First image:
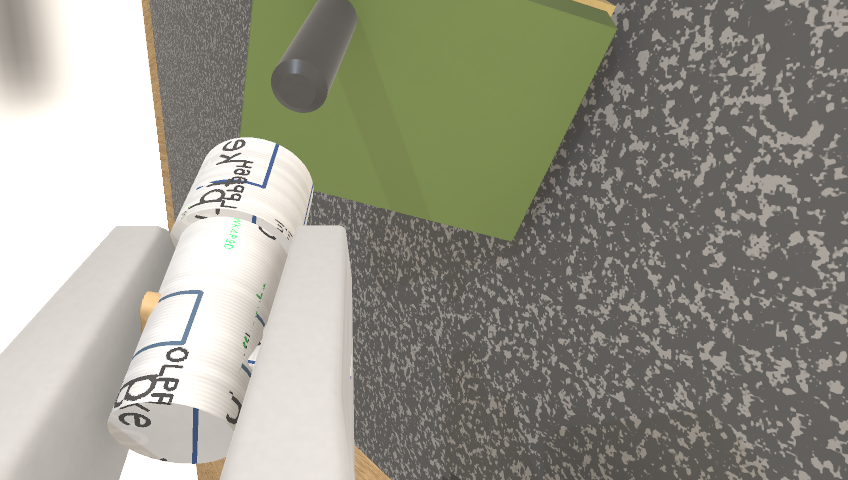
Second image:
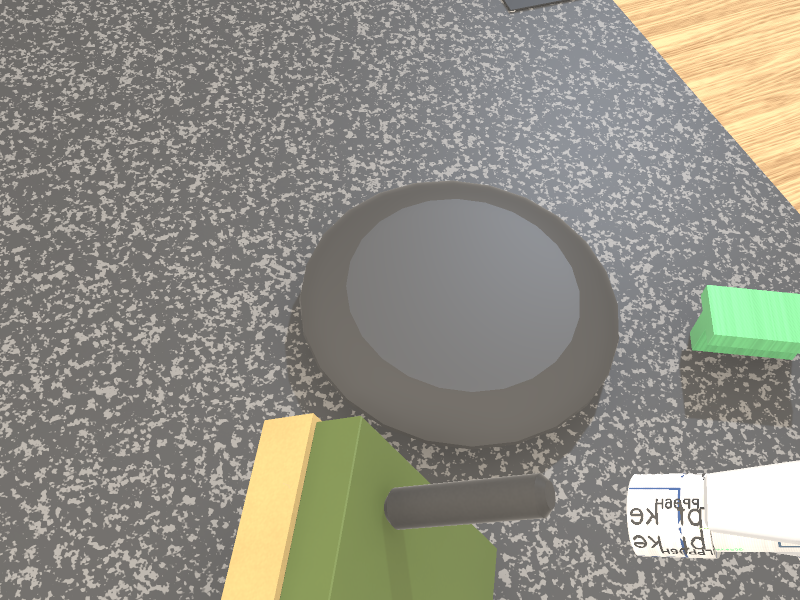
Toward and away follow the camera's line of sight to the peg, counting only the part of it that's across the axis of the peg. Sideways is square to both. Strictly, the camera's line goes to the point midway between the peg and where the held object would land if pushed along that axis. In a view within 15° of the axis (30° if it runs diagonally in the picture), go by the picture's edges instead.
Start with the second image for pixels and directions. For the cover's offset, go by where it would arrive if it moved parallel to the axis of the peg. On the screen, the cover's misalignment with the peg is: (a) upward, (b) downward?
(b) downward
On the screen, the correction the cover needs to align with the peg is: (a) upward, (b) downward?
(a) upward
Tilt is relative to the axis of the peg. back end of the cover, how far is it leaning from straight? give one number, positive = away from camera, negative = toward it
+2°
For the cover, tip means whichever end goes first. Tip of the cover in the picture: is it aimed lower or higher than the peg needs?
higher
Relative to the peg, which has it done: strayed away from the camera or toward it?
toward
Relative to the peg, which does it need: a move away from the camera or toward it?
away
